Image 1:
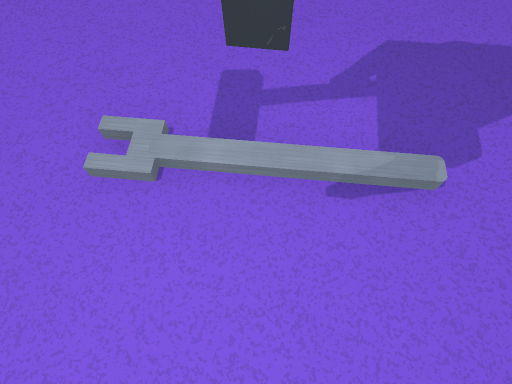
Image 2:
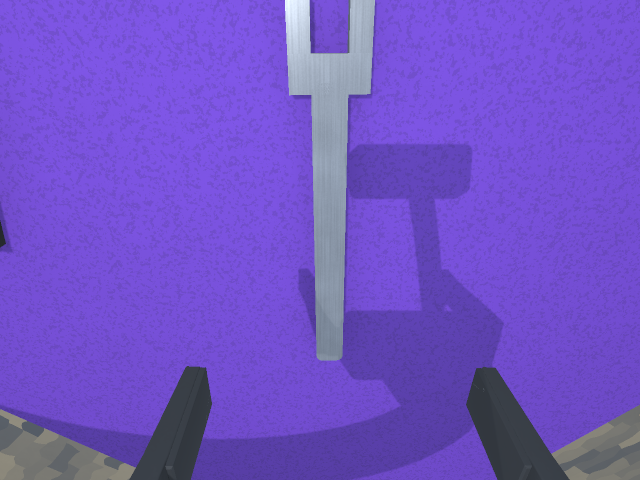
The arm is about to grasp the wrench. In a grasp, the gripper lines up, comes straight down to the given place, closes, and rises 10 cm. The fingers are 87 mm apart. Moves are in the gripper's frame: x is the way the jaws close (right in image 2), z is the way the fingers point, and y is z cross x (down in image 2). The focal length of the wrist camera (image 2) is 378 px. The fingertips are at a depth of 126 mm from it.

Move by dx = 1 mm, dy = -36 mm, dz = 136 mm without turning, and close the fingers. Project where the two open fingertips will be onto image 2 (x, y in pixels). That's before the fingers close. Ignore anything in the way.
[259, 162] and [402, 164]

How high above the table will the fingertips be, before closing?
7 mm

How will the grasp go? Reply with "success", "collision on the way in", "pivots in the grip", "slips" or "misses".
success
